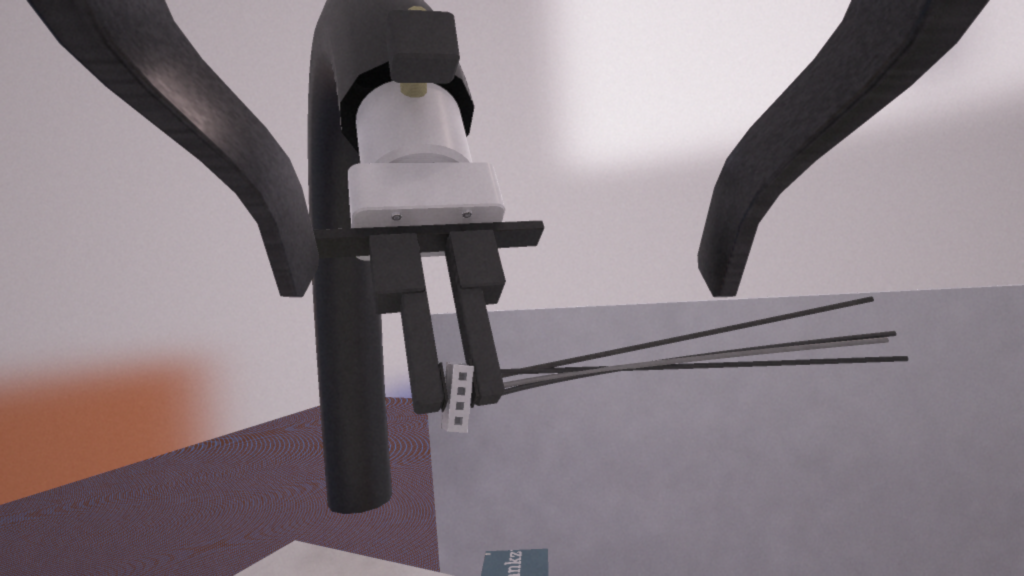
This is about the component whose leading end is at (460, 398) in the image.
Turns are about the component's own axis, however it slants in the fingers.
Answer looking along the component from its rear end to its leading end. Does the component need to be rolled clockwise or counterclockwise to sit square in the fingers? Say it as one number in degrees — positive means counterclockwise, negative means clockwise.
-11

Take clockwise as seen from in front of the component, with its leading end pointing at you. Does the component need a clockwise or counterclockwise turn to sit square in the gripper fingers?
counterclockwise

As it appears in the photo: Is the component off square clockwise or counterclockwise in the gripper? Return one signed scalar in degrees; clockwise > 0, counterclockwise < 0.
11

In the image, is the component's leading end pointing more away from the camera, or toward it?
toward
